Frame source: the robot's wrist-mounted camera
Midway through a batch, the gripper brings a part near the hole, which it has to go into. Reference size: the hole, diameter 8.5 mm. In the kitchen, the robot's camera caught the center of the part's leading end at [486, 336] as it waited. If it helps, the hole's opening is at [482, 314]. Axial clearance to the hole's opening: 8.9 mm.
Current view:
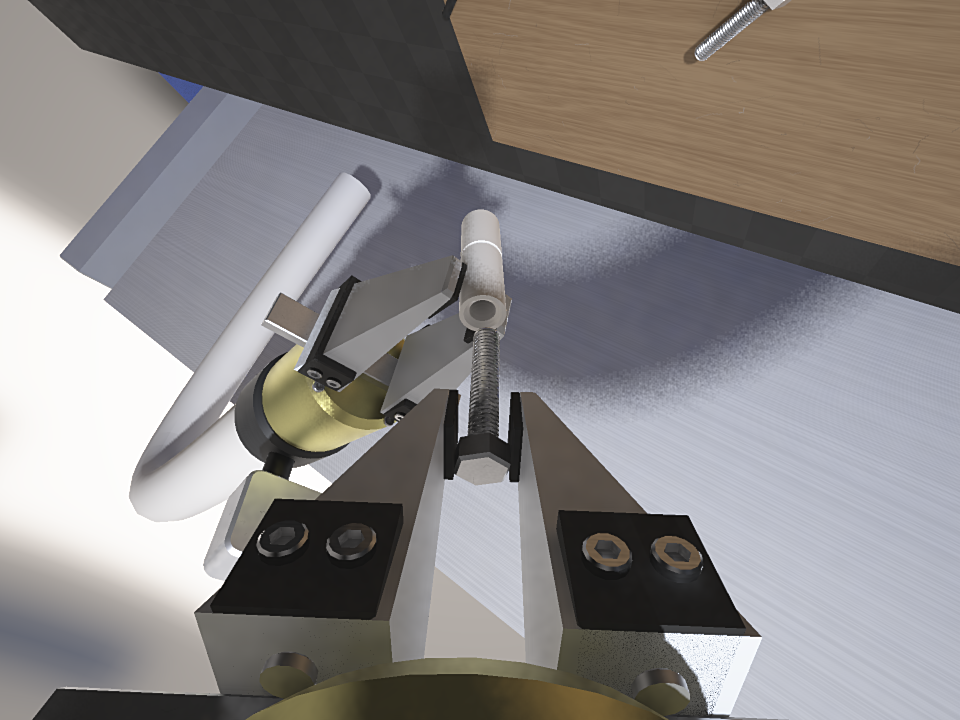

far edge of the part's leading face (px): [486, 345]
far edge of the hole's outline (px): [483, 324]
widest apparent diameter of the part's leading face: 25 px
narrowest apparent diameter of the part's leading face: 19 px
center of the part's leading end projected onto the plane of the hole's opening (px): [486, 317]
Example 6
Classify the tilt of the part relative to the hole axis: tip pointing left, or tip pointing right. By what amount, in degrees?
3 degrees right
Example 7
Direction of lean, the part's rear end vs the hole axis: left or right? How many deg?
3 degrees left
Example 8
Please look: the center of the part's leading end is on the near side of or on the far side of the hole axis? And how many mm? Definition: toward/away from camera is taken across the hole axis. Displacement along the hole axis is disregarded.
1.3 mm to the far side
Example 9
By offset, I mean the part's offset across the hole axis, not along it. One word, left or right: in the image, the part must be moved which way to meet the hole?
left
